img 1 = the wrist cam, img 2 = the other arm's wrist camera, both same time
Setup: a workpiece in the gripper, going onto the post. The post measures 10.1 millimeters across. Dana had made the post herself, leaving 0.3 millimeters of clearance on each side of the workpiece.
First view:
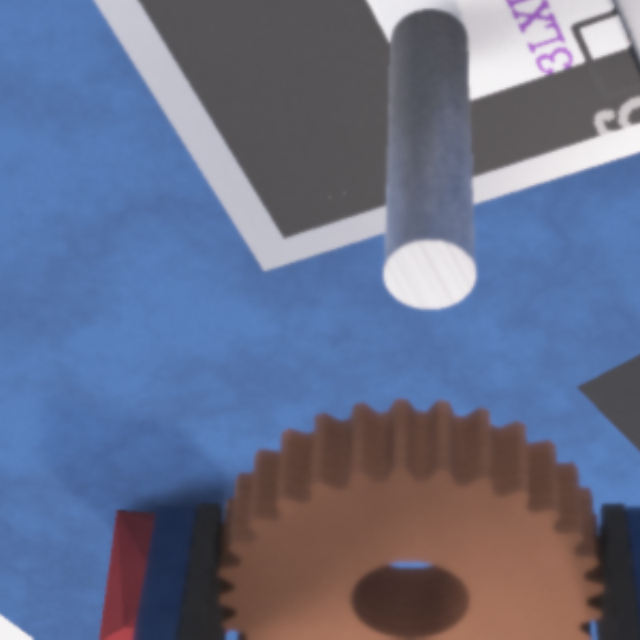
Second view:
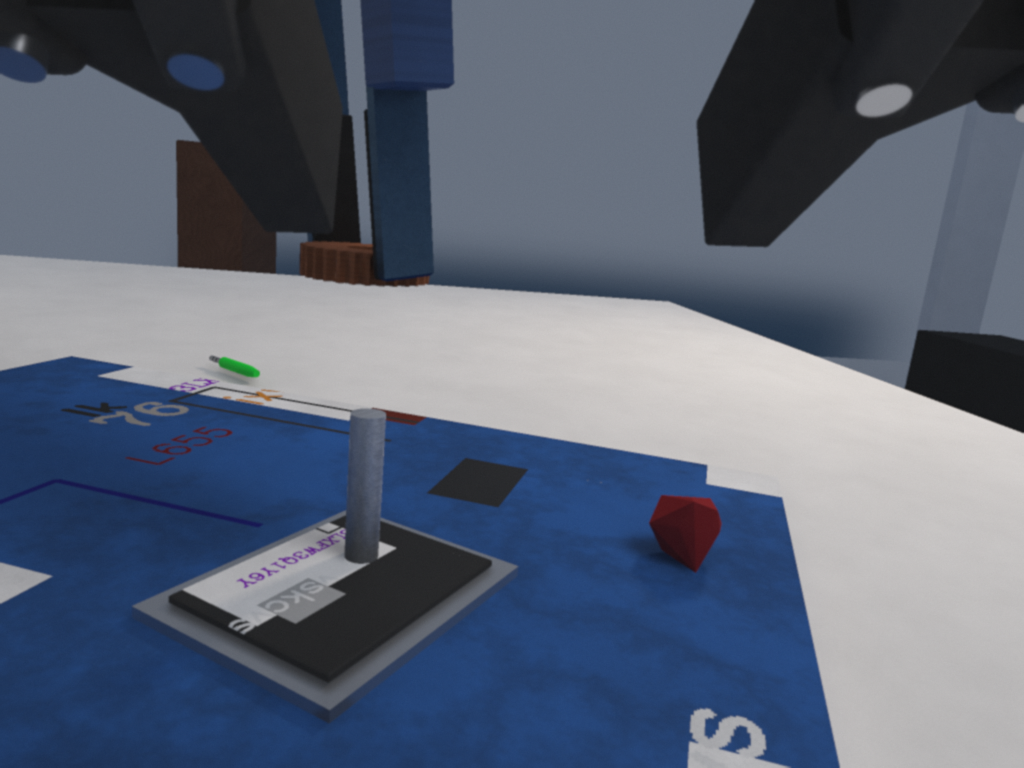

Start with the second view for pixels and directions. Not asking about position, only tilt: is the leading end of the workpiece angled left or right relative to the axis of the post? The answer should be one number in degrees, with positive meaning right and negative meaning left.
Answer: 0
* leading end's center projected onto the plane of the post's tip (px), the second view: (358, 416)
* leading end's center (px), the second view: (365, 277)
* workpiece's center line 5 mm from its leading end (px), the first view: (410, 573)
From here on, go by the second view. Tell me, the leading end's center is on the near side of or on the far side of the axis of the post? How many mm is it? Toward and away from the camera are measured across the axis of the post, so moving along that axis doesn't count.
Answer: 3.4 mm to the near side
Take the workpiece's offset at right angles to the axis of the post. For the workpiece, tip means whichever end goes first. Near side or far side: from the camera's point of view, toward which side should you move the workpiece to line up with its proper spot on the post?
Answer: Far side
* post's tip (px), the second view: (368, 413)
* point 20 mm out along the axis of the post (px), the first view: (430, 407)
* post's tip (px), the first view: (429, 275)
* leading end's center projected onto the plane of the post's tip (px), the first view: (413, 248)
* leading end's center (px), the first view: (410, 530)
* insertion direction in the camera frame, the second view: [-0.09, 0.97, 0.23]
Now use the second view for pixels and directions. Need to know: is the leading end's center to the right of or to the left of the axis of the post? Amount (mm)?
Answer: 2.6 mm left
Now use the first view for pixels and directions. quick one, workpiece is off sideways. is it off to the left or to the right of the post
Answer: to the left
